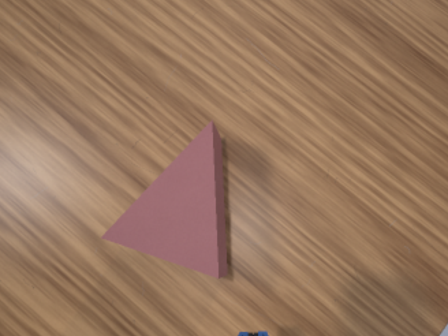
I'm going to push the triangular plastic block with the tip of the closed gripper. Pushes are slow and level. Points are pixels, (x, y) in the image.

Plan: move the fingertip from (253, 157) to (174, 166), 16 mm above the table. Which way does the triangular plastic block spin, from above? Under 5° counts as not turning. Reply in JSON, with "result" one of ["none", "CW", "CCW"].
{"result": "CCW"}
